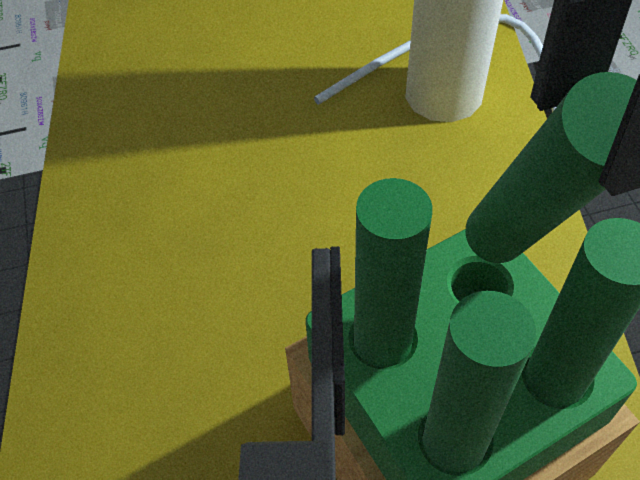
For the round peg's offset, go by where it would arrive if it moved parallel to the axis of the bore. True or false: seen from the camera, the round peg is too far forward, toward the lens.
True
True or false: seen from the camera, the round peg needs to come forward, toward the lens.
False
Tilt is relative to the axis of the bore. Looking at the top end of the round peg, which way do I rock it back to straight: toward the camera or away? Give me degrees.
Away from the camera, 19°
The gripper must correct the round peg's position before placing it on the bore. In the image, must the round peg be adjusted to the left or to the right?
To the left
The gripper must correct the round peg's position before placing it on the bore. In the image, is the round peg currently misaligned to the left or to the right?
To the right
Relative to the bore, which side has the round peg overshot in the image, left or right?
Right
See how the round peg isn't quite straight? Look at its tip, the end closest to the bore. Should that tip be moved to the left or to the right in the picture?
Right
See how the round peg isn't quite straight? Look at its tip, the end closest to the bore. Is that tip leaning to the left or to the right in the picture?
Left
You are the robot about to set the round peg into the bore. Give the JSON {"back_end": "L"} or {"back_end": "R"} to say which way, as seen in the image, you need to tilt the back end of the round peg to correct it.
{"back_end": "L"}
